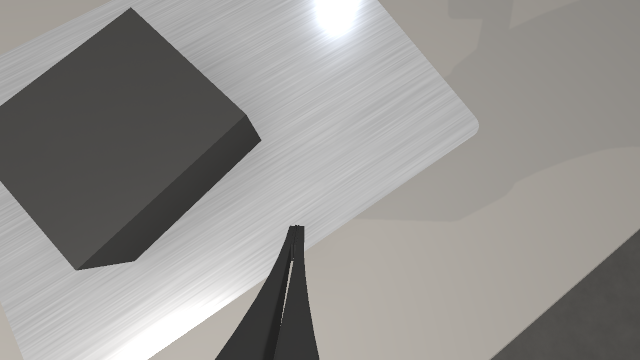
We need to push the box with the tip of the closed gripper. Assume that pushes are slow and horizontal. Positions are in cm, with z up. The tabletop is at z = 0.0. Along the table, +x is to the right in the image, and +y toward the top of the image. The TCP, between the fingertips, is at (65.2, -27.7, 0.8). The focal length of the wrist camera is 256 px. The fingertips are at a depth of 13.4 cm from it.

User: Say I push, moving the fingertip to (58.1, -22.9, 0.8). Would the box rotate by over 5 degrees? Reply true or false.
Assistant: true

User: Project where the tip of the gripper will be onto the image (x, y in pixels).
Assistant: (172, 145)

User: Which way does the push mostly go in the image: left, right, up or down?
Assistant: left

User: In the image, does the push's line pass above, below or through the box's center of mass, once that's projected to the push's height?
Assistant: Above it
